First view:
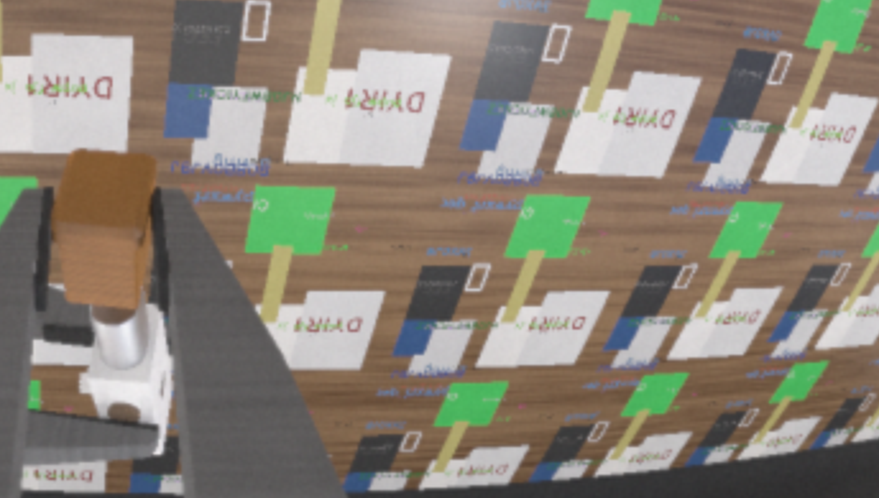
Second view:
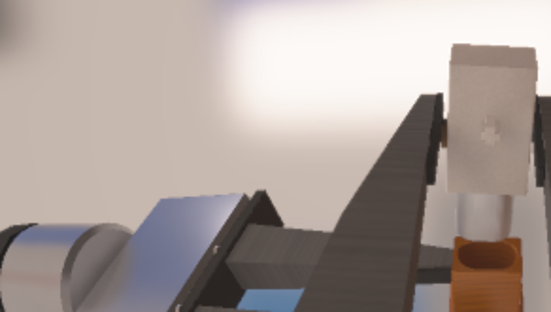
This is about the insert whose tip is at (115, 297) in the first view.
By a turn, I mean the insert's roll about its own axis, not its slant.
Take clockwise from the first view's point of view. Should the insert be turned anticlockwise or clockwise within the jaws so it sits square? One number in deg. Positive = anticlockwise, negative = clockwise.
0
